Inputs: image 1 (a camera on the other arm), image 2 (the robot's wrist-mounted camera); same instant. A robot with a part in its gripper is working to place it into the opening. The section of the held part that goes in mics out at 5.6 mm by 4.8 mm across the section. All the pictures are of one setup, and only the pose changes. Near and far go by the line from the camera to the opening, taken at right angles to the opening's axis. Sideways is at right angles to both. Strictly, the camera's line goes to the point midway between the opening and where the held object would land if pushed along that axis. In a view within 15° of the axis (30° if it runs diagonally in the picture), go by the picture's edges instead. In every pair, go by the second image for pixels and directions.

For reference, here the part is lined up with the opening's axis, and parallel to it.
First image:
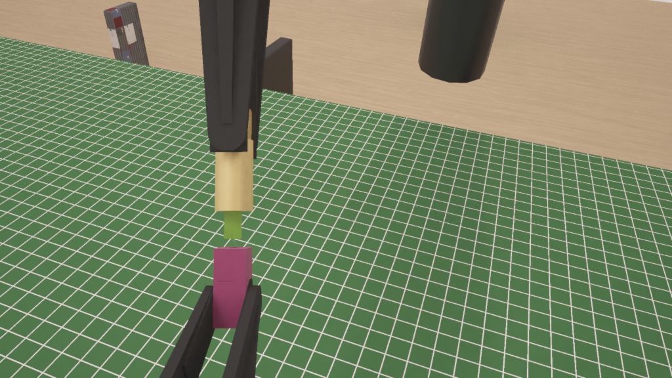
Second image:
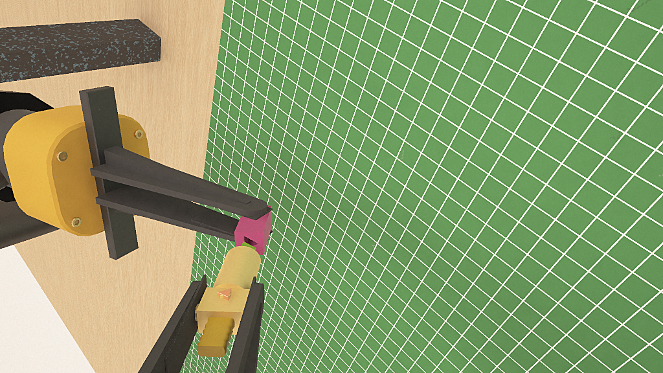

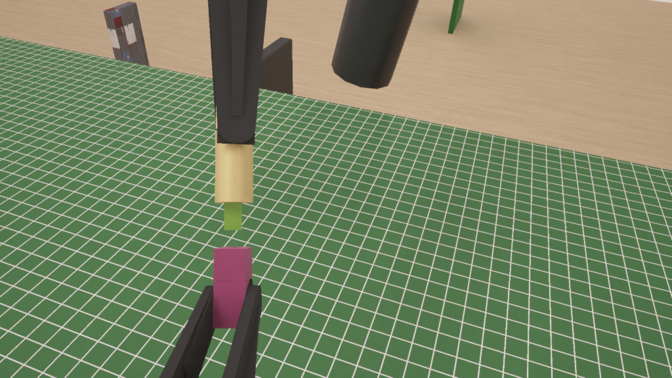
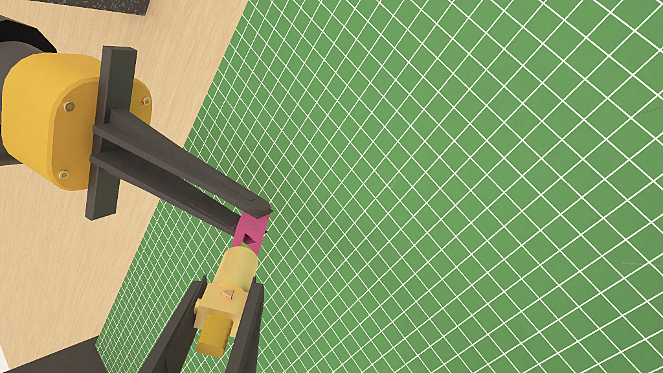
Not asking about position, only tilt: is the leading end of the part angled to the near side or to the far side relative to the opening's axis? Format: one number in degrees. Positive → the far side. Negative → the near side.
1
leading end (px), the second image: (245, 248)
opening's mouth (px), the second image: (247, 240)
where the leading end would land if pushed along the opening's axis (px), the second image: (247, 240)
